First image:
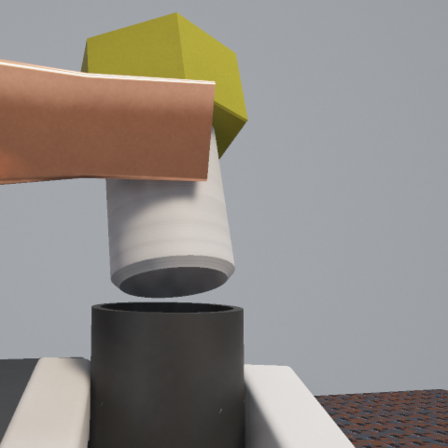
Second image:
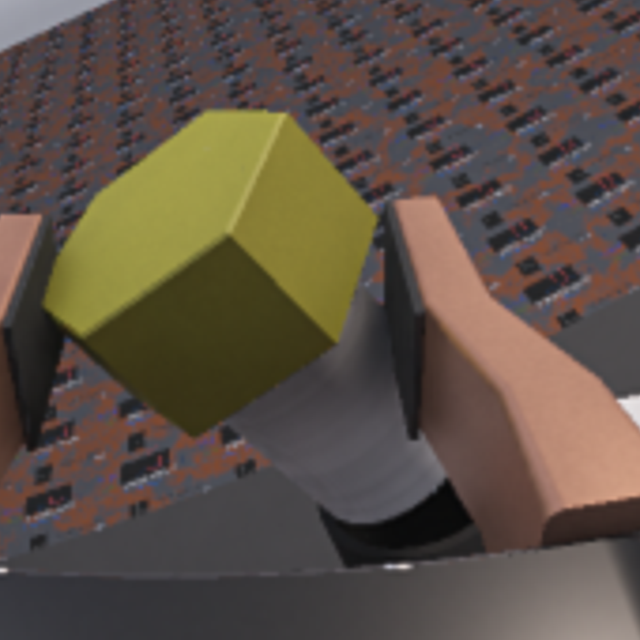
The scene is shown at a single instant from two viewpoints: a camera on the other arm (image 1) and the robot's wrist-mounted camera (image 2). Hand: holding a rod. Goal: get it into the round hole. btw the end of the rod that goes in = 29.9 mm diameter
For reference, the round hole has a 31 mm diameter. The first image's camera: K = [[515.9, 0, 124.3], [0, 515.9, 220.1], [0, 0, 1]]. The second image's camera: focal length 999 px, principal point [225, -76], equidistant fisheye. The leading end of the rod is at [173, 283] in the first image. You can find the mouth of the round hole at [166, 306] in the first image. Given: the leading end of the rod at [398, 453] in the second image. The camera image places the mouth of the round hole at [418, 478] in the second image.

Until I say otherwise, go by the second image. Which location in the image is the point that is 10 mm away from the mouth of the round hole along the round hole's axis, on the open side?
[403, 439]
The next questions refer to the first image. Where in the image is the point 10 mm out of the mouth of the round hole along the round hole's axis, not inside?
[166, 264]
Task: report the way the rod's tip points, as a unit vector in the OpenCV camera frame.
[0.06, 0.92, -0.39]
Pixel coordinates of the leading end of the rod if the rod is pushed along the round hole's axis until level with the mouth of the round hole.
[173, 306]
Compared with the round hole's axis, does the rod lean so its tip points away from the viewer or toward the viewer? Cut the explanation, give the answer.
Toward
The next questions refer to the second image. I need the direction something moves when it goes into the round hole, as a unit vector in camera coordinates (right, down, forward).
[0.35, 0.92, 0.20]
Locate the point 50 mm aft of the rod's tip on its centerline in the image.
[207, 268]
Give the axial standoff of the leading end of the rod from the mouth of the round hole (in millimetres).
5 mm
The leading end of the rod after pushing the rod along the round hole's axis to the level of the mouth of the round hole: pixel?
[406, 473]
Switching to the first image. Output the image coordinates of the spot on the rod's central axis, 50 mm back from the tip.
[156, 109]
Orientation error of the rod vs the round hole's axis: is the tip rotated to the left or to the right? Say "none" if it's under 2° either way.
Right
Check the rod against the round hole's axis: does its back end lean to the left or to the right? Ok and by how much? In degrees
Left, 5°
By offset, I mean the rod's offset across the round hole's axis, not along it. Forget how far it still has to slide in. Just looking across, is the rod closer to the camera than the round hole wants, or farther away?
farther away
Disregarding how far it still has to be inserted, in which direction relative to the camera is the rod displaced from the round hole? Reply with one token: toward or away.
away
